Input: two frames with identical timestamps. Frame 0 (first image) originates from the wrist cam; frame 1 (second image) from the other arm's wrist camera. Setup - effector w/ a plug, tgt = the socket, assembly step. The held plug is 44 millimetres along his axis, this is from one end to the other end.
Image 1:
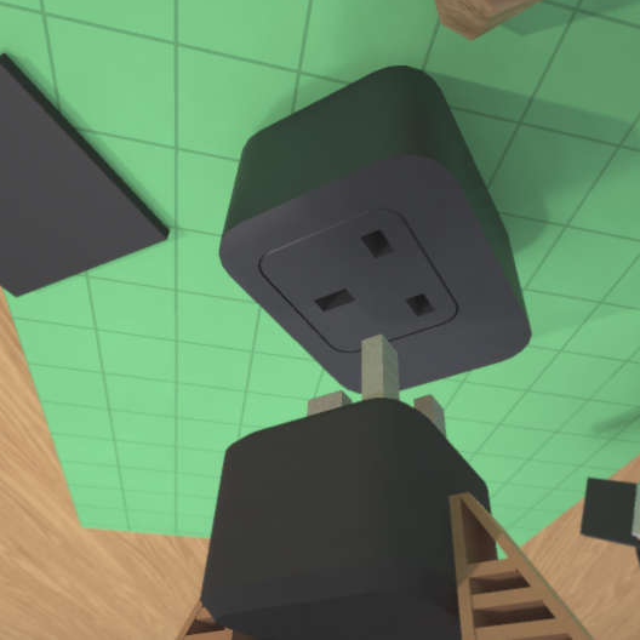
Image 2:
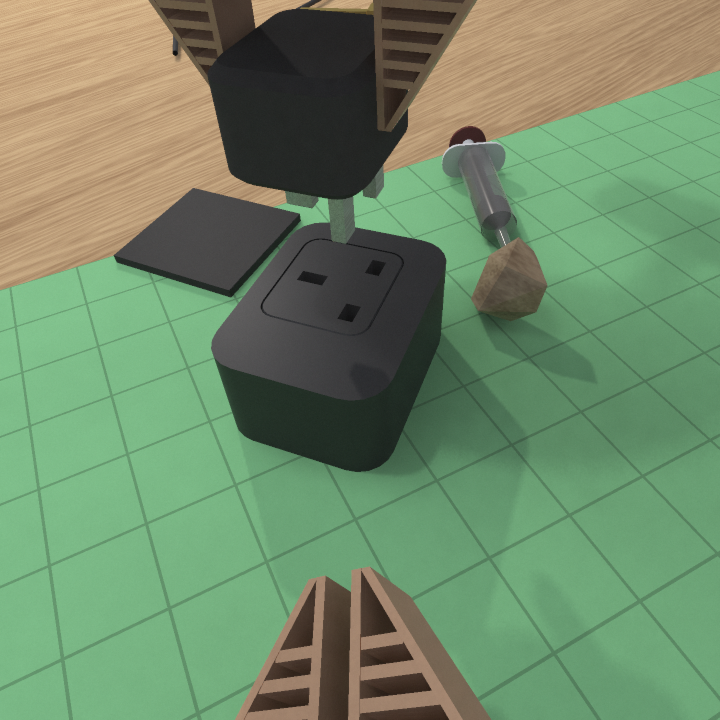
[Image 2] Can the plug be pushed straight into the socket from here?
Yes. It's lined up and straight, so slide it straight in.
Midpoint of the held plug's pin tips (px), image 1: (362, 388)
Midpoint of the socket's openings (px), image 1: (362, 290)
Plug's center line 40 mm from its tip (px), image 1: (362, 607)
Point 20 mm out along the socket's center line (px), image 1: (362, 361)
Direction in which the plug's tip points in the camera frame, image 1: [0.00, -0.76, 0.65]
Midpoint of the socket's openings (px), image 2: (334, 283)
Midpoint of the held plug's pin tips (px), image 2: (327, 208)
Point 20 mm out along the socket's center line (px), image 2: (328, 229)
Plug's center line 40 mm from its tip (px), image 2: (312, 56)
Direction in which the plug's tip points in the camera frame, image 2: [0.04, 0.68, 0.74]
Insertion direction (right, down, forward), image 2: [0.04, 0.68, 0.74]
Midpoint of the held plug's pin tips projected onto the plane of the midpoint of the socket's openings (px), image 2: (334, 282)
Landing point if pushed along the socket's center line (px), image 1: (362, 289)

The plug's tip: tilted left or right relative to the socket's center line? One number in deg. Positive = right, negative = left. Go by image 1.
0

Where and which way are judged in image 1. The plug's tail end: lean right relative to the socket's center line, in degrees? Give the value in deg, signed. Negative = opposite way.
0
